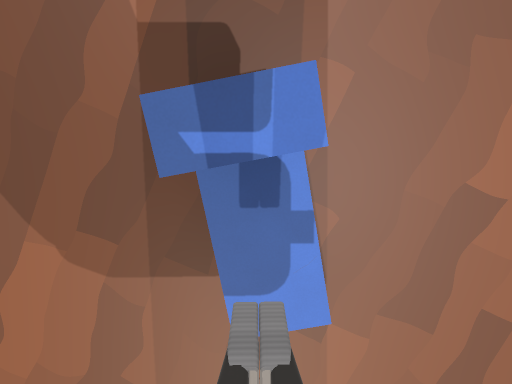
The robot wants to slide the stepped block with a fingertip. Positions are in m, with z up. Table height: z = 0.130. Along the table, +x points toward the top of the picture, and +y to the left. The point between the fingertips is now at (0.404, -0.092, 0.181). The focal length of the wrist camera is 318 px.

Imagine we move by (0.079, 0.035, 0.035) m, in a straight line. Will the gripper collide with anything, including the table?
No.

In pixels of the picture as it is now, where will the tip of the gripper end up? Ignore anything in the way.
(50, 3)
